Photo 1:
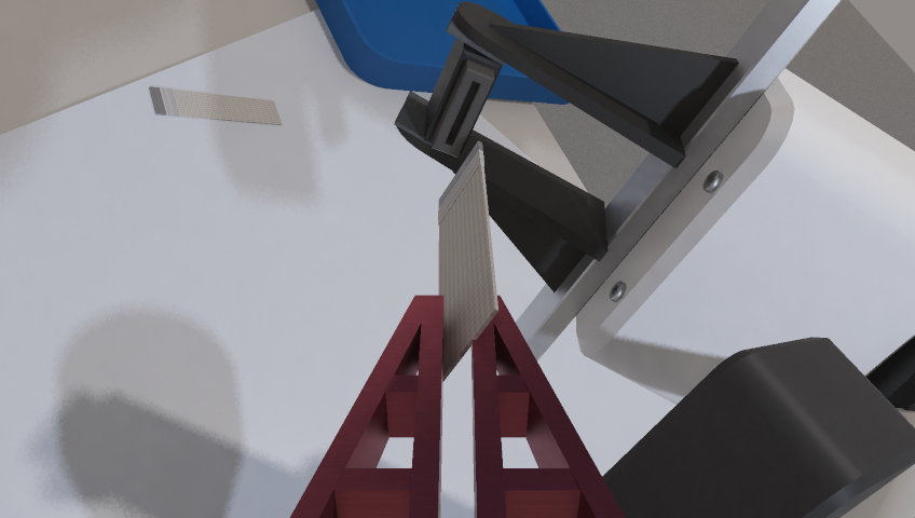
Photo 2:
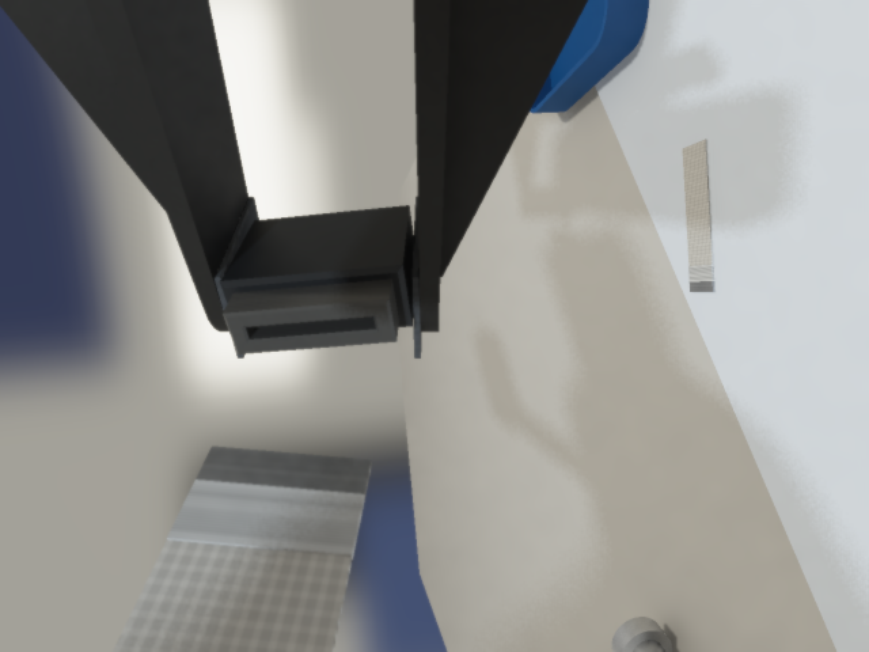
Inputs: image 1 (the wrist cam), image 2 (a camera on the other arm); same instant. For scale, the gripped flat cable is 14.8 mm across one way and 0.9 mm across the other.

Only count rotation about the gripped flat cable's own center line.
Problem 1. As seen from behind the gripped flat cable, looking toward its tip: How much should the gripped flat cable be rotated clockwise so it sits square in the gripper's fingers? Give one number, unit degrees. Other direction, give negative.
-31
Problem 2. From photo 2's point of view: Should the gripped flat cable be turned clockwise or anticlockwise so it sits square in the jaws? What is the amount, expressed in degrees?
31° anticlockwise
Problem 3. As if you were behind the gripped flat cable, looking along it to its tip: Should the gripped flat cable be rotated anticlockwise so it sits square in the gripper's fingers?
Yes
